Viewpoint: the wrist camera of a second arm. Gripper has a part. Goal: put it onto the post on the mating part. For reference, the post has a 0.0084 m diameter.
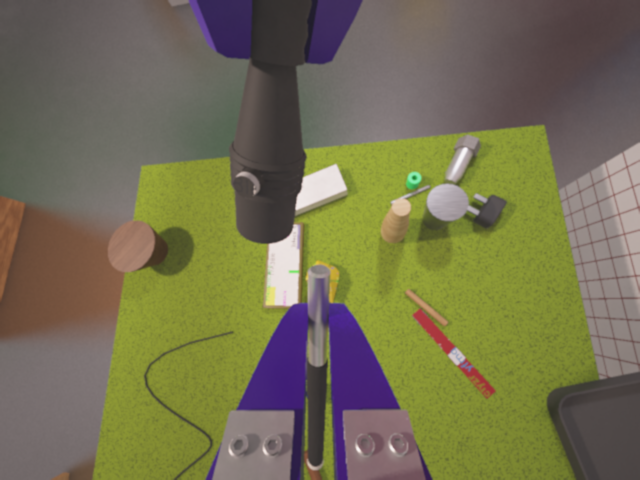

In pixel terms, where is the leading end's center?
x=265, y=225
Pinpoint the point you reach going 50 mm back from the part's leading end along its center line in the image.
x=273, y=58
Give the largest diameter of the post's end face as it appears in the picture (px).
18 px
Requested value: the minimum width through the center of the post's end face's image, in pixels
10 px
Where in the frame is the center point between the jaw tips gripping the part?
x=275, y=58
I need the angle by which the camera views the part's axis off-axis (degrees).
49°
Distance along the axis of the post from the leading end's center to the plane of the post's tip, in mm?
16.3 mm
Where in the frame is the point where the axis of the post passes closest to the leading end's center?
x=320, y=229
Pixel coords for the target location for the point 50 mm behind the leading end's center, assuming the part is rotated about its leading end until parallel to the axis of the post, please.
x=250, y=52
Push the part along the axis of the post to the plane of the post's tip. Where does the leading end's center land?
x=268, y=264
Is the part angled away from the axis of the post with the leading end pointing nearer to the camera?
no
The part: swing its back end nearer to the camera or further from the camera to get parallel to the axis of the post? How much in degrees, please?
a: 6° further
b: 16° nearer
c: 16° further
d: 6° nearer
c
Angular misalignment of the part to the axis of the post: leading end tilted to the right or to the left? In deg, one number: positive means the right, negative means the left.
-7
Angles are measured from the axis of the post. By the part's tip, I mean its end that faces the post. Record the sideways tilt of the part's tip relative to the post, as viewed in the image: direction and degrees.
Left, 7°
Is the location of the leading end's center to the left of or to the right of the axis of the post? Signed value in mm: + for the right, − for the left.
-18.8
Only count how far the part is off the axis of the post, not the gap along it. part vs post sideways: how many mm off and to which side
18.8 mm, left
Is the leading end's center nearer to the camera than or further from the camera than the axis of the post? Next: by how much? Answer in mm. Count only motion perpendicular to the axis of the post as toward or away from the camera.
further, 4.8 mm
